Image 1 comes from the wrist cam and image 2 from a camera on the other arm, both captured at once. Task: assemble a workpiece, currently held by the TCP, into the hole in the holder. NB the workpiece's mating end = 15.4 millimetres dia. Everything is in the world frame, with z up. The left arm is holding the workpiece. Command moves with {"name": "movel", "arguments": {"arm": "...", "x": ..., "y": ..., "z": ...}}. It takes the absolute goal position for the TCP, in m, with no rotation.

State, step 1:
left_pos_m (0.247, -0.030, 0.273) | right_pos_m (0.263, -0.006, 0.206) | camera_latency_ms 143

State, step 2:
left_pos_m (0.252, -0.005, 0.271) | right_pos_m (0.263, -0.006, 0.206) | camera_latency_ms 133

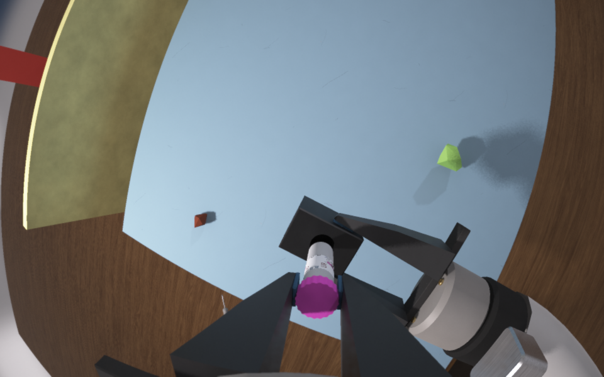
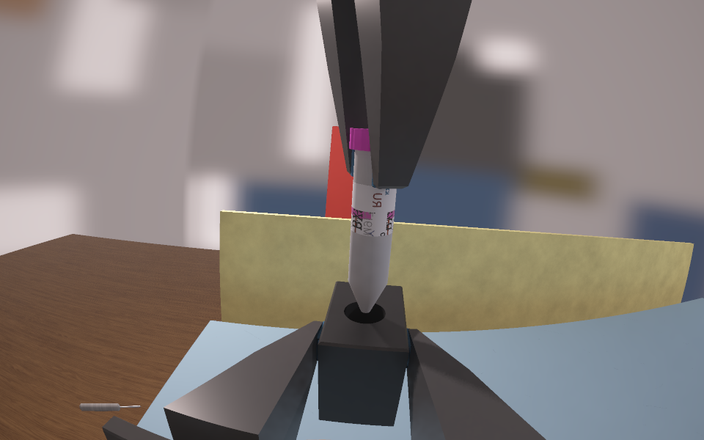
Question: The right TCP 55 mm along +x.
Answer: {"name": "movel", "arguments": {"arm": "right", "x": 0.318, "y": -0.006, "z": 0.206}}
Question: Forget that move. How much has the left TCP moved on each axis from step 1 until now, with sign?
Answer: (0.005, 0.025, -0.002)
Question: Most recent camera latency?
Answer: 133 ms
